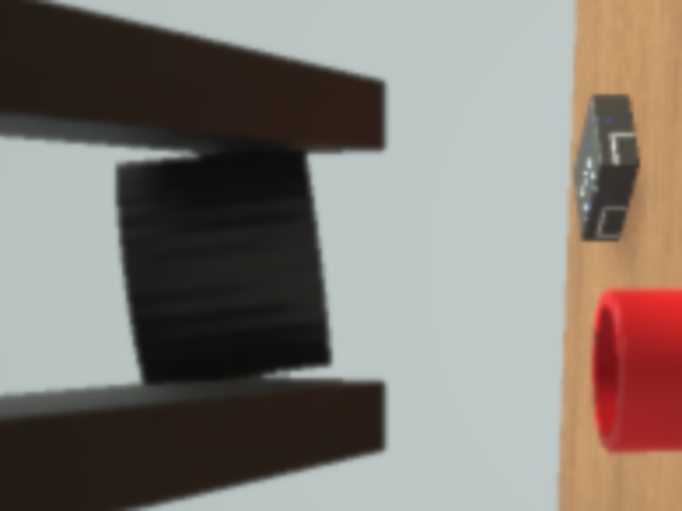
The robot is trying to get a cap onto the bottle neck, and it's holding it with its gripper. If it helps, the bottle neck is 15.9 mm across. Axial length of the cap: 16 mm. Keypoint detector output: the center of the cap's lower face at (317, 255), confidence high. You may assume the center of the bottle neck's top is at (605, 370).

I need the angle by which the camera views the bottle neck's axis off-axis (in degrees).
79 degrees
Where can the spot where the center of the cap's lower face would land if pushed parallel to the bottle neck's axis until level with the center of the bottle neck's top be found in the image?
(603, 256)
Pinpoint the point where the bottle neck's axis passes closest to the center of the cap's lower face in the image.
(318, 375)
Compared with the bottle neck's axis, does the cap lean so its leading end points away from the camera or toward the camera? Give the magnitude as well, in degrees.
0 degrees
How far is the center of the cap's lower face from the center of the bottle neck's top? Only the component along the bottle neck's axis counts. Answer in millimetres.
27 mm
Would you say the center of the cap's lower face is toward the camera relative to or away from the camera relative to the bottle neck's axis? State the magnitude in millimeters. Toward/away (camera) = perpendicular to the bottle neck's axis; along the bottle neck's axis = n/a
Away, 1 mm
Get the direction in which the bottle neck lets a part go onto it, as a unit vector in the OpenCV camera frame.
[0.96, 0.00, 0.28]
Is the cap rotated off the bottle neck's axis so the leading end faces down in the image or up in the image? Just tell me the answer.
Up
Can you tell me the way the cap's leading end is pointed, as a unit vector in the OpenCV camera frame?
[0.95, -0.12, 0.28]
